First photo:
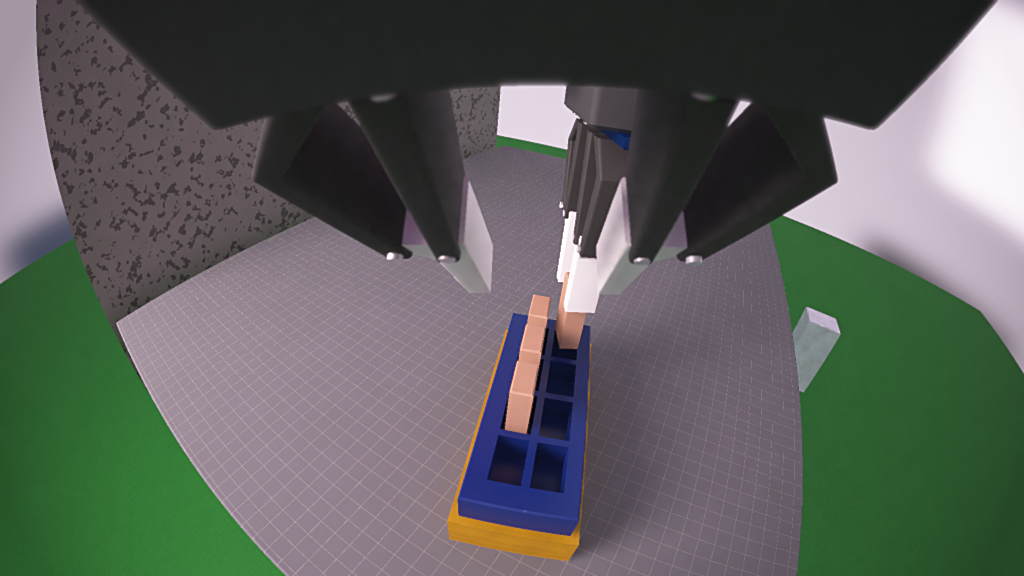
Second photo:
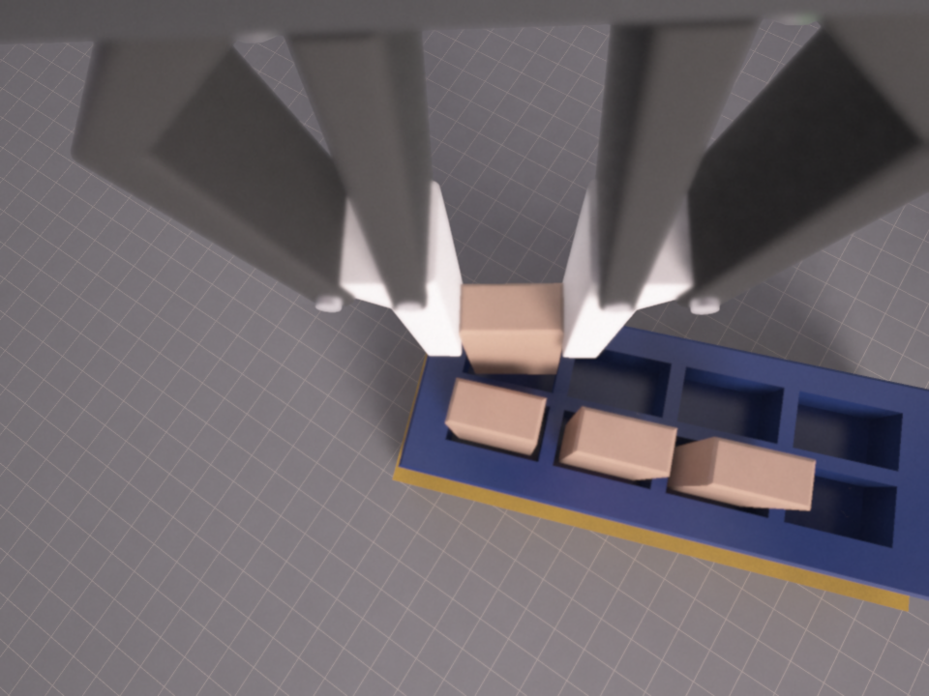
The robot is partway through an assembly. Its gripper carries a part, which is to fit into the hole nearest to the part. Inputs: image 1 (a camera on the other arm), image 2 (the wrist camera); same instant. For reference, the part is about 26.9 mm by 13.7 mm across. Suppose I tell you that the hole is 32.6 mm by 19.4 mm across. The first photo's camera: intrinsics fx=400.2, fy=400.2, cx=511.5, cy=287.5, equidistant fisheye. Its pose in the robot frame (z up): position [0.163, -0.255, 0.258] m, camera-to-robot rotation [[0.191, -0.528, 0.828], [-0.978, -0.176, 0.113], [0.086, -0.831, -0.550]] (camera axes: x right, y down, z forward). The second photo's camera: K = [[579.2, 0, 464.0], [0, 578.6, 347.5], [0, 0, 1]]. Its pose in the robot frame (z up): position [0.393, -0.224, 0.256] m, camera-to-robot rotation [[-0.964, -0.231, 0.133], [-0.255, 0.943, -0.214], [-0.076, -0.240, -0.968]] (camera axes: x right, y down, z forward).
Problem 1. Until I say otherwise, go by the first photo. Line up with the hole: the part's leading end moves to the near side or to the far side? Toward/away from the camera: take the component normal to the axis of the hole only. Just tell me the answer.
far side
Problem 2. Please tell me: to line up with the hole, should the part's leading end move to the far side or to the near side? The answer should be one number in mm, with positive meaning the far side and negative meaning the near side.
+1
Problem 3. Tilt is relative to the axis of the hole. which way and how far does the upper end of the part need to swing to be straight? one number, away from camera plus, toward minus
-2°
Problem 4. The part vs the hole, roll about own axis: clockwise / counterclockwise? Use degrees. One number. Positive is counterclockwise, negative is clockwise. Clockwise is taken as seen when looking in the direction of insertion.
+12
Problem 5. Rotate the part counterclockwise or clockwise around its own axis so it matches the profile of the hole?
clockwise
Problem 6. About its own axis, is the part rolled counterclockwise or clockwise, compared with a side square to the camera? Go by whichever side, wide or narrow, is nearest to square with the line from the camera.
counterclockwise
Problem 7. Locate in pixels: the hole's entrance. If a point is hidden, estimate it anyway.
(565, 344)
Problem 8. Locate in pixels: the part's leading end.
(565, 338)
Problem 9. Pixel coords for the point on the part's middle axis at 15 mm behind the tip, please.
(569, 322)
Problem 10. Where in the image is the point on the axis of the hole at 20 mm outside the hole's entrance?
(569, 324)
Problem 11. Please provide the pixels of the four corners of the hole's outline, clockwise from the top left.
(554, 329), (578, 333), (576, 360), (551, 356)
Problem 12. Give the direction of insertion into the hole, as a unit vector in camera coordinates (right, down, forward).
[-0.09, 0.83, 0.55]
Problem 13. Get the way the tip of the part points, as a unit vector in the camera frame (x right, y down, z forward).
[-0.09, 0.85, 0.52]
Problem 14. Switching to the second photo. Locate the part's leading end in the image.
(515, 354)
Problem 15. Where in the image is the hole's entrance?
(513, 356)
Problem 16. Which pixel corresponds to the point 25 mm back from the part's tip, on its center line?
(513, 334)
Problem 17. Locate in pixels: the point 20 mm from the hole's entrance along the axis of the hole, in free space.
(513, 342)
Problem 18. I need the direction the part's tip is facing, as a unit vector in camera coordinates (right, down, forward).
[0.11, 0.25, 0.96]
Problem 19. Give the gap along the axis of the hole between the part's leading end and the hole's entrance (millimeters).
7
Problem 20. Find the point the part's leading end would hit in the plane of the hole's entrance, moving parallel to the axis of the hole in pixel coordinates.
(515, 359)
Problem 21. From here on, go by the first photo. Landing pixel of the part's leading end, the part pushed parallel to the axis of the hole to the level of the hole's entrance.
(564, 345)
